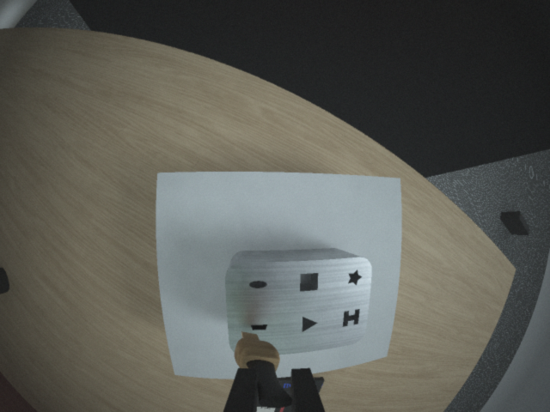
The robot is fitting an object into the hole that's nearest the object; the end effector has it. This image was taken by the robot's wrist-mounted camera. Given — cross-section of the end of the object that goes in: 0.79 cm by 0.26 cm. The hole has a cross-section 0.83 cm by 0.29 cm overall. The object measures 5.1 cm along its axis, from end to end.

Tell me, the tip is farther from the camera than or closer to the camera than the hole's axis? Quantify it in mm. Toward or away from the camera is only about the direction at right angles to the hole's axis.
farther, 1.4 mm

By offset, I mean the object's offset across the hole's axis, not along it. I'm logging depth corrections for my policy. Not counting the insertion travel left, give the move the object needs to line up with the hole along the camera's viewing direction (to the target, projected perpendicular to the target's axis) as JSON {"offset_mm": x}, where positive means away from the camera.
{"offset_mm": -1.4}

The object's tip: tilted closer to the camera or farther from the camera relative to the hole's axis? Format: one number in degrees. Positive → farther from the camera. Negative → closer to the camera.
3

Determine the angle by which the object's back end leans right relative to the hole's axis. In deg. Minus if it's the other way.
9

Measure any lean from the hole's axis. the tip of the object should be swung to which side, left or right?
right

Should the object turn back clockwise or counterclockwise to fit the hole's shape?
counterclockwise

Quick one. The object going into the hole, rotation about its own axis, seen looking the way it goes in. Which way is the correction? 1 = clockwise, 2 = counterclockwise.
2

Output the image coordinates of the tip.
(248, 334)

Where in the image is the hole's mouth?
(259, 327)

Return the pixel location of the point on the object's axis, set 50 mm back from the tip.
(276, 400)

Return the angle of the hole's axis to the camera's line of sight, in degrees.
29°

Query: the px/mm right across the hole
2.0

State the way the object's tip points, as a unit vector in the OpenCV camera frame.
[-0.26, 0.11, 0.96]

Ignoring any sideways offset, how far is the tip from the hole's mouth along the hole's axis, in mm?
5.0 mm

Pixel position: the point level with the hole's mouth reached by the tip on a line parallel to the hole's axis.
(248, 330)

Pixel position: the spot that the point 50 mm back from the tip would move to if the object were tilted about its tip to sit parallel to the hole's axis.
(251, 409)
